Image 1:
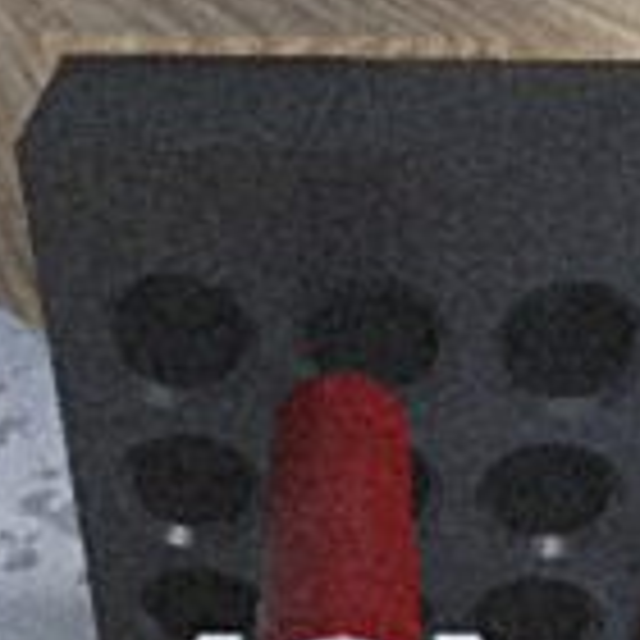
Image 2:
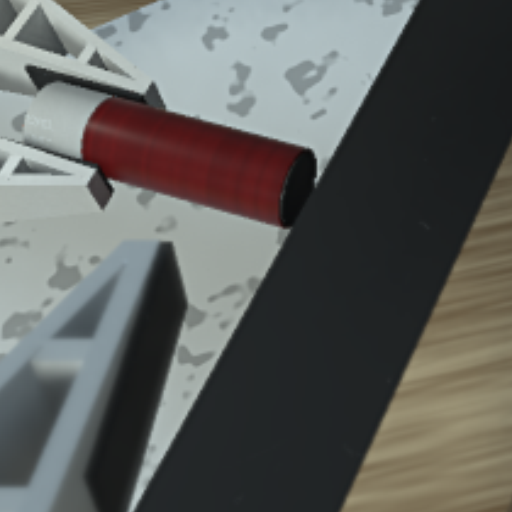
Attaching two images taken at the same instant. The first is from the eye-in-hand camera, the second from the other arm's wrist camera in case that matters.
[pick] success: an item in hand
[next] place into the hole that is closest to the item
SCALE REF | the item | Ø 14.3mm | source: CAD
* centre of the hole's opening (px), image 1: x=371, y=347
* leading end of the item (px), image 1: x=338, y=425
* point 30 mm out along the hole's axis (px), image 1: x=364, y=522
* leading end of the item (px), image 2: x=299, y=189
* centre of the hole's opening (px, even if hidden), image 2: x=365, y=226
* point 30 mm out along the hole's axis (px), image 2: x=208, y=176
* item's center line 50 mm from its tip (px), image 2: x=47, y=120
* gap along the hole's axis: 0.0140 m
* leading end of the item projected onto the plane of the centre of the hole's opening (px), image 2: x=373, y=212
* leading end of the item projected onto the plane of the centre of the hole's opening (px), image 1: x=343, y=351

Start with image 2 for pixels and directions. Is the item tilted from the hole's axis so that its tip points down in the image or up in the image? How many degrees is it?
up, 2°

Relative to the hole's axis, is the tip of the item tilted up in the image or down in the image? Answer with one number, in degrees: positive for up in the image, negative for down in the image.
2

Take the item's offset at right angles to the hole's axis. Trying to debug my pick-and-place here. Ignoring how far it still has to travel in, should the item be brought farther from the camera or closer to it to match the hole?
Closer

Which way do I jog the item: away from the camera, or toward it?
toward

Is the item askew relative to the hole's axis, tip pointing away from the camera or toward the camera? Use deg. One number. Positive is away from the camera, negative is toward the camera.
2

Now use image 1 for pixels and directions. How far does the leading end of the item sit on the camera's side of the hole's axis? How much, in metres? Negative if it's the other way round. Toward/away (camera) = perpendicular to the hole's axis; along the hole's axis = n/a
-0.0006
